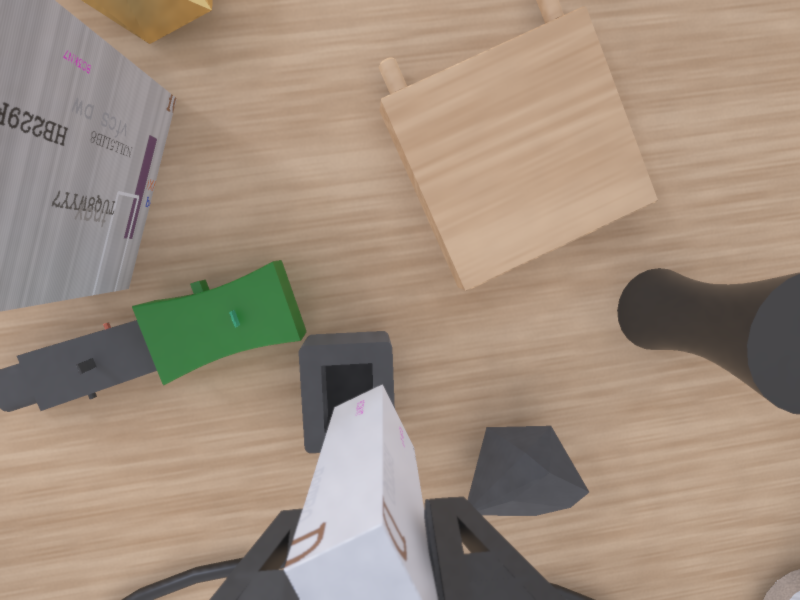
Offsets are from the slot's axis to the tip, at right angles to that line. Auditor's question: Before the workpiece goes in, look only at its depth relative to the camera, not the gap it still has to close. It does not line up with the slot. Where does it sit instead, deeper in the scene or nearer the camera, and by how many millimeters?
Deeper in the scene, 3 mm
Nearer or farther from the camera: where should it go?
nearer
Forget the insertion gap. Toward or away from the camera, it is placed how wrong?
Too far away from the camera
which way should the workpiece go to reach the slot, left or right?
left
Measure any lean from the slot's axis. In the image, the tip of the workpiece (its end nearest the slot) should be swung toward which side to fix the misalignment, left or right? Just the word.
left
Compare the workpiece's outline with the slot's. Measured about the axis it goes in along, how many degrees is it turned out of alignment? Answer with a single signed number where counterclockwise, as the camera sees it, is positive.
+23.7 degrees
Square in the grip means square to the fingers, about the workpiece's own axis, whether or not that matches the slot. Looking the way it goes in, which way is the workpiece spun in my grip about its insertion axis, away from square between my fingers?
Counterclockwise
